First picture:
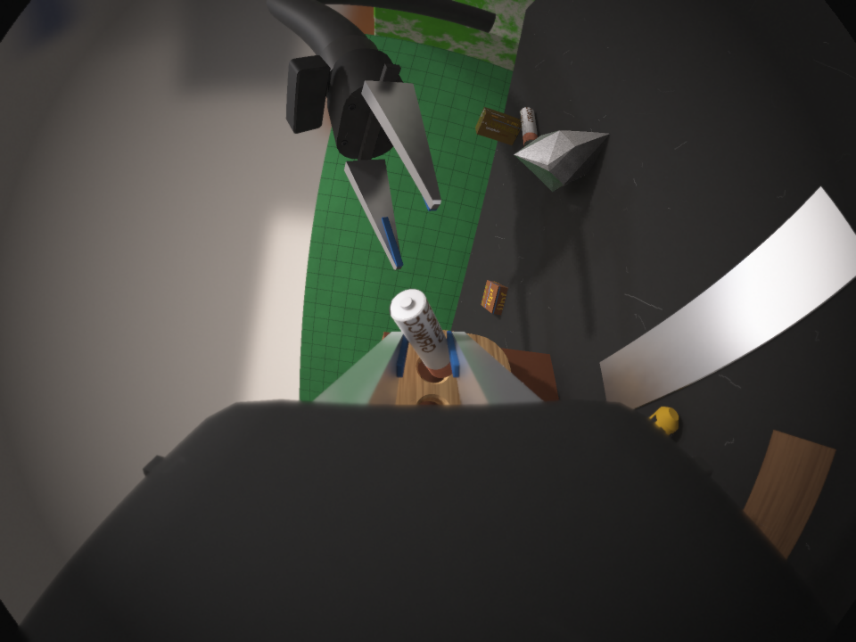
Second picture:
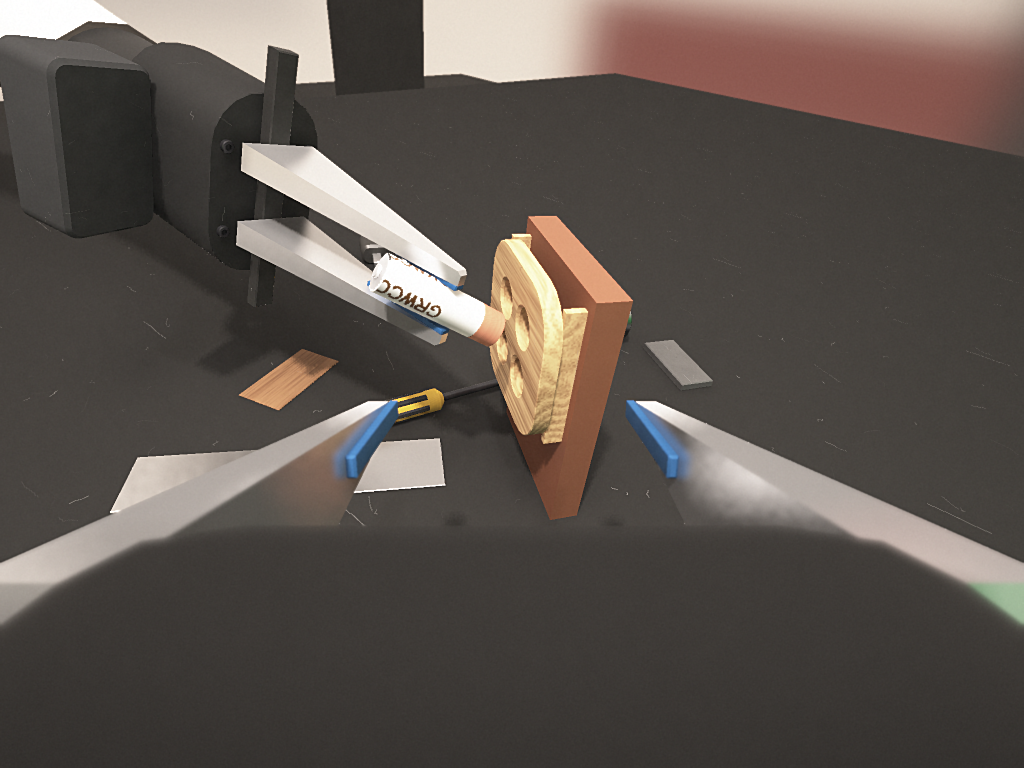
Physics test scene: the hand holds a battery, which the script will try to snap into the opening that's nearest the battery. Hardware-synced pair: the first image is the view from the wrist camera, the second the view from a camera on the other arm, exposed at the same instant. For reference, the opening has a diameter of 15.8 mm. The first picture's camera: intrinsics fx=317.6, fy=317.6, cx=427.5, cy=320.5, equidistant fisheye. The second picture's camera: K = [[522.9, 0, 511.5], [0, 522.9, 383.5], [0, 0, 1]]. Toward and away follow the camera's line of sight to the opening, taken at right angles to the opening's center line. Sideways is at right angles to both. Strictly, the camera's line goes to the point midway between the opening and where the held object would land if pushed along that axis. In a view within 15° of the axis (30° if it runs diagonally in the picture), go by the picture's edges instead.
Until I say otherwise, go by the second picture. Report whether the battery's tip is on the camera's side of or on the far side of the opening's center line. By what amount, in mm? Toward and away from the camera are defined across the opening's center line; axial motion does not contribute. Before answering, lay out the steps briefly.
The second picture: tip at (494, 329), opening at (522, 327)
The first picture: tip at (443, 364), opening at (433, 367)
Let g be the gap along the axis, d the offset away from the second picture's camera, and s the offset downward in the second picture
s ≈ -0.1 mm
In the second picture it looks 10.9 mm out along the axis: 0.96 g + 0.3 d = 10.9
In the first picture it looks 3.2 mm across the axis (right is positive): 0.88 d + 0.47 s = 3.2
Solving: g = 10.2 mm, d = 3.7 mm
Answer: Far side, 3.7 mm
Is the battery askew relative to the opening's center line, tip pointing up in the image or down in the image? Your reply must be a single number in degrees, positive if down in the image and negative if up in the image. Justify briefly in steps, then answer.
Tip at (494, 329)
50 mm back along its center line: (379, 272)
If it were straight, that would be at (362, 339)
The difference has a component of 64.0 px up in the image
At about 2.87 px/mm, that's 64.0 / 2.87 = 22.3 mm
Its back end leans asin(22.3 / 50) = 26° that way, so its tip points down in the image
Answer: 26
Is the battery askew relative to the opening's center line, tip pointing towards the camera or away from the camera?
Away
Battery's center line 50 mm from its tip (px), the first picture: (407, 304)
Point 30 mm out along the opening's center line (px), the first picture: (451, 338)
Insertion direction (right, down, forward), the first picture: [-0.26, 0.55, 0.79]
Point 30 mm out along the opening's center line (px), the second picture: (445, 333)
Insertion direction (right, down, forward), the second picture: [0.96, -0.10, 0.27]
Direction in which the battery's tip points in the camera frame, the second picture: [0.76, 0.33, 0.55]
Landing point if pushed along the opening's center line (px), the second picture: (519, 328)
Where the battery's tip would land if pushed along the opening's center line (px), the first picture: (437, 373)
